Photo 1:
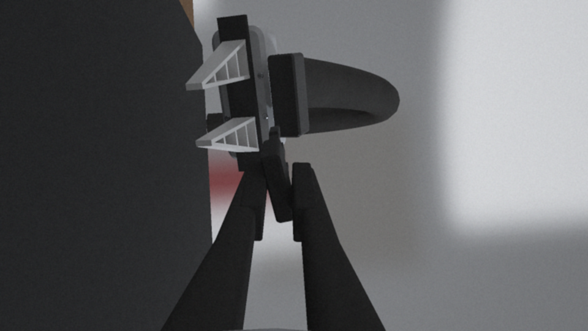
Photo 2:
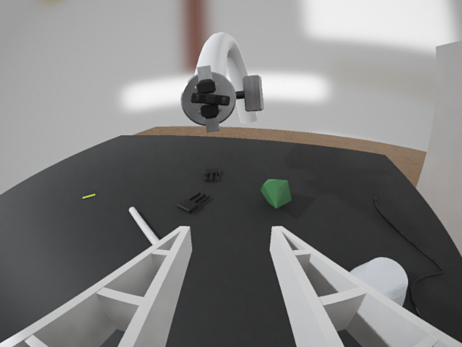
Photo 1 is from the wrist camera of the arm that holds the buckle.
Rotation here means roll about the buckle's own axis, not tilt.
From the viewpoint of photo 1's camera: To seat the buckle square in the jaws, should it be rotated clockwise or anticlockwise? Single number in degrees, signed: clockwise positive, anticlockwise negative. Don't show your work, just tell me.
14.3

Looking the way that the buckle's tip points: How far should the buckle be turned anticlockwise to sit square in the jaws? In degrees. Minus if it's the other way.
-14.3

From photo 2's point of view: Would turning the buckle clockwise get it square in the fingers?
No

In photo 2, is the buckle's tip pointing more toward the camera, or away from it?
Toward

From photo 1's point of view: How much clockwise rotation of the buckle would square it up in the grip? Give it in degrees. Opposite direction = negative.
14.3
